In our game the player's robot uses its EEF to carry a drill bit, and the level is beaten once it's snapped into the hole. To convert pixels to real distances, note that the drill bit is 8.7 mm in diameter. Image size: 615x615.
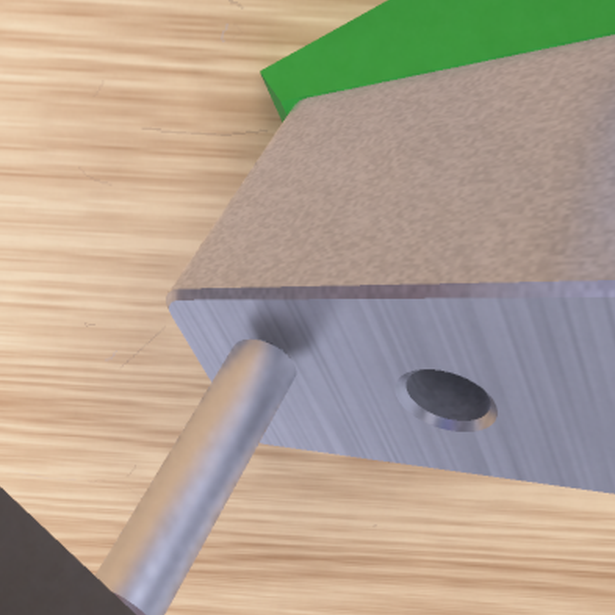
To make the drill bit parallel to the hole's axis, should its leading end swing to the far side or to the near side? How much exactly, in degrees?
0°
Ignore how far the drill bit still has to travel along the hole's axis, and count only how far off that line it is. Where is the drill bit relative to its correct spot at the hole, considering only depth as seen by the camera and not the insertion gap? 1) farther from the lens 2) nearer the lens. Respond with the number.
1
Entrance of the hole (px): (444, 401)
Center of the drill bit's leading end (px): (266, 357)
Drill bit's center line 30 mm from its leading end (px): (159, 543)
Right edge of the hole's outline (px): (485, 418)
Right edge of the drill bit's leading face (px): (291, 368)
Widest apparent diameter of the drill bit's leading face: 55 px
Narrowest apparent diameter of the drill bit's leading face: 30 px
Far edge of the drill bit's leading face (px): (261, 371)
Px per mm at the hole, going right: 9.5
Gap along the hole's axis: 1.9 mm
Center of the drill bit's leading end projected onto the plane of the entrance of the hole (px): (272, 347)
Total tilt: 0°
